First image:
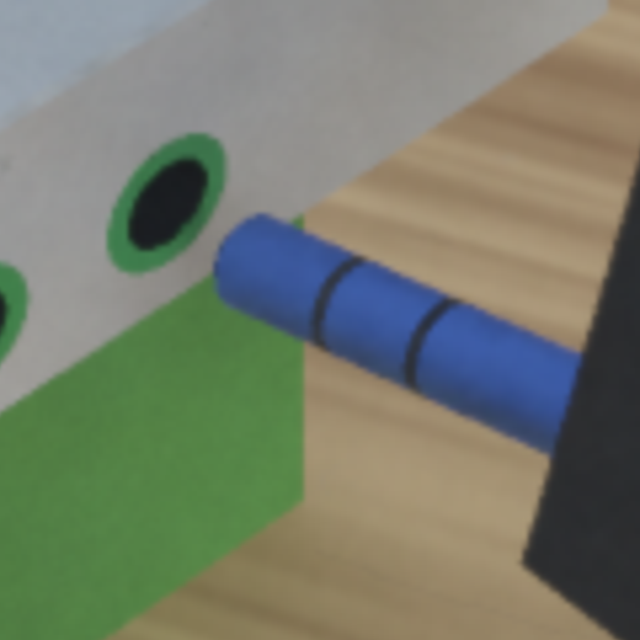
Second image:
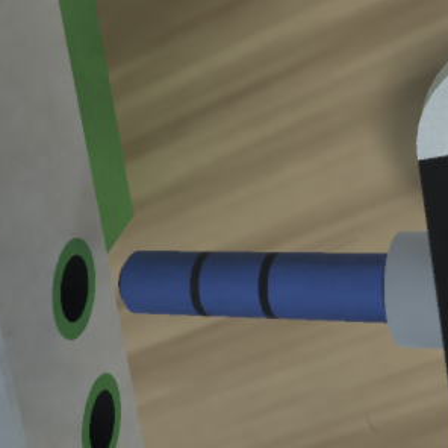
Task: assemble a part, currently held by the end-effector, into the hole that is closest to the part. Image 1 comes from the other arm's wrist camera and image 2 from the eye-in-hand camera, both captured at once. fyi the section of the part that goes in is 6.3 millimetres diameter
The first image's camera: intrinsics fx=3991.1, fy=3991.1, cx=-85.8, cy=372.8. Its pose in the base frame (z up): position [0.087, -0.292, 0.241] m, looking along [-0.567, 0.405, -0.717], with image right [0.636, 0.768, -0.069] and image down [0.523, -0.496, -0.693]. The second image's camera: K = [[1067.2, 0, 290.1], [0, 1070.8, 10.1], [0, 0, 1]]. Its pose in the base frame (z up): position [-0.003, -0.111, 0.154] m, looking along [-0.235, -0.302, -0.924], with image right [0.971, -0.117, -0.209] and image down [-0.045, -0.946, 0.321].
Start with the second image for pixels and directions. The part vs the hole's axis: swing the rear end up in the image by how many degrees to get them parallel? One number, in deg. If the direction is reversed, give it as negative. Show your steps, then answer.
Tip at (130, 281)
30 mm back along its center line: (403, 288)
If it were straight, that would be at (416, 286)
The difference has a component of 2.6 px down in the image
At about 10.84 px/mm, that's 2.6 / 10.84 = 0.2 mm
Its rear end leans asin(0.2 / 30) = 0° that way
Final answer: 0

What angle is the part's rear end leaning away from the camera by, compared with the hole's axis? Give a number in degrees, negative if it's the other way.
-11
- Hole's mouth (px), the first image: (167, 203)
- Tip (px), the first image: (237, 255)
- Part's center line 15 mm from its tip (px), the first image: (419, 338)
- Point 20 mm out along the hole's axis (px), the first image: (386, 366)
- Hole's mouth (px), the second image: (74, 288)
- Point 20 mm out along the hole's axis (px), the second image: (257, 291)
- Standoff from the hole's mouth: 6.1 mm
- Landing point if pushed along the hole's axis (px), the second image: (76, 280)
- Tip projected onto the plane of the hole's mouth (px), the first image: (173, 207)
